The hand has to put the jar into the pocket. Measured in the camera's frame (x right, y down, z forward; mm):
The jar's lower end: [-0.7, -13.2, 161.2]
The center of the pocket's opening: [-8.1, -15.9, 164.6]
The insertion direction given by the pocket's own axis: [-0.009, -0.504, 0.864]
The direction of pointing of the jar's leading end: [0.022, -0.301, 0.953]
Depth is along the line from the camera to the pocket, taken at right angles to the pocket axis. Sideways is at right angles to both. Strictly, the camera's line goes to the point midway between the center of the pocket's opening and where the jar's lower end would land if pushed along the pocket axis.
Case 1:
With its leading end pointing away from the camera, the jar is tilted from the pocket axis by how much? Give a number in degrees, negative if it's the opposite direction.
+13
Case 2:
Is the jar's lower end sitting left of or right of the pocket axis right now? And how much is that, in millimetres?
7.3 mm right
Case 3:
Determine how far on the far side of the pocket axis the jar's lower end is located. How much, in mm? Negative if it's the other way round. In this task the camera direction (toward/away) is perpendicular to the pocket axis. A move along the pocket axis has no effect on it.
+0.2
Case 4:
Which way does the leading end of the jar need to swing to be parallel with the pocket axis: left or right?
Left
